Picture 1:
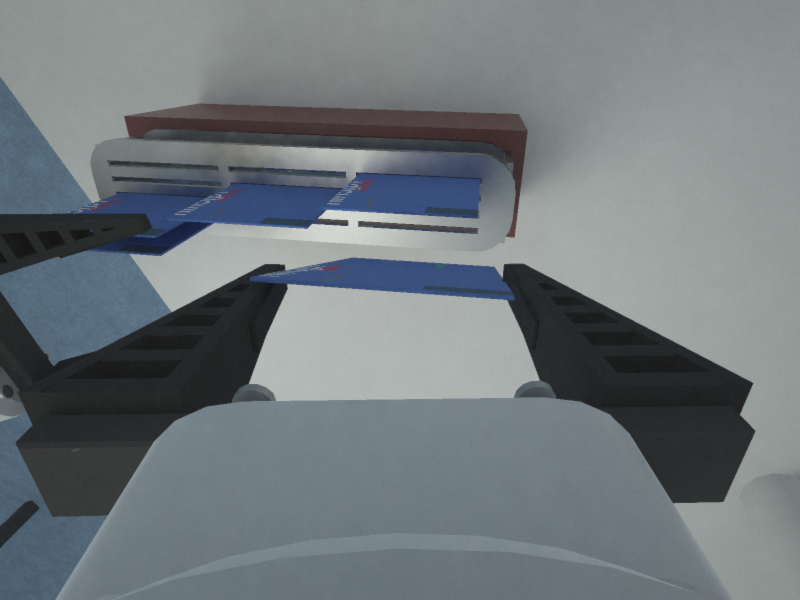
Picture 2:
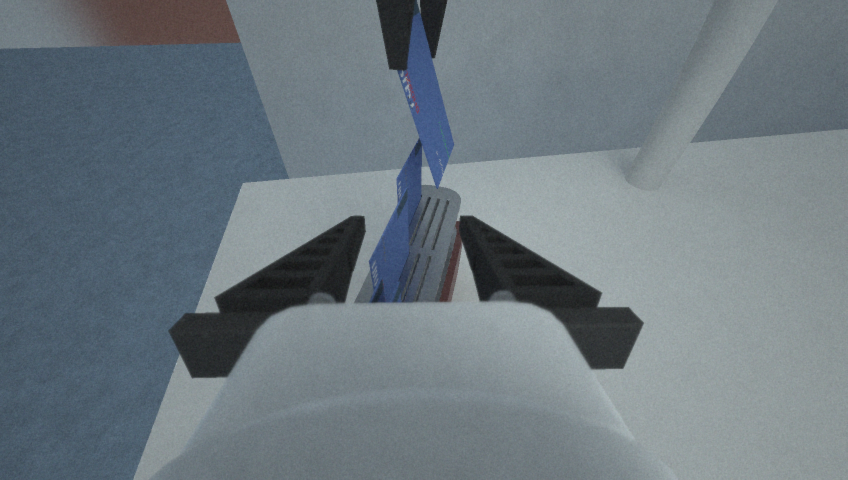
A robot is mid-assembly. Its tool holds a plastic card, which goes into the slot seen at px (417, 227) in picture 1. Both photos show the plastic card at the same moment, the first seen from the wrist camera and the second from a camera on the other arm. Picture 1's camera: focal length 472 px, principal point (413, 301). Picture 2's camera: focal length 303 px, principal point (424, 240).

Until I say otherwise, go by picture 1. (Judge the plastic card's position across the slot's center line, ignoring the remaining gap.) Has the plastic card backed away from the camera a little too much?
No
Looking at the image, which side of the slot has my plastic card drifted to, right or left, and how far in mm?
Right, 7.0 mm
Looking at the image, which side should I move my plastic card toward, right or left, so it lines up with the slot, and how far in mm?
Left, 7.0 mm
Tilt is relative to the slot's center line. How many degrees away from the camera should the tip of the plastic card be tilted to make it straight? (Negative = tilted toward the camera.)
-19°
